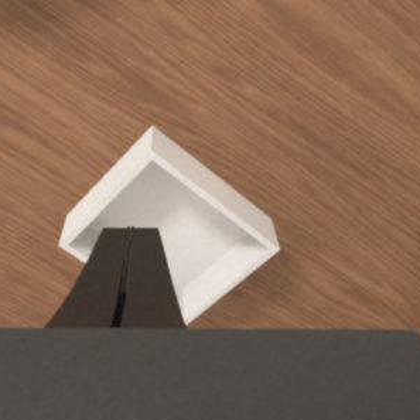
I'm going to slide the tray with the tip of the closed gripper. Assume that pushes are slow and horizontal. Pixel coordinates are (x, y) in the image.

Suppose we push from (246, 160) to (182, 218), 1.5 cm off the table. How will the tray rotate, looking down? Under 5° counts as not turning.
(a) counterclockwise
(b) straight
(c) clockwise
b
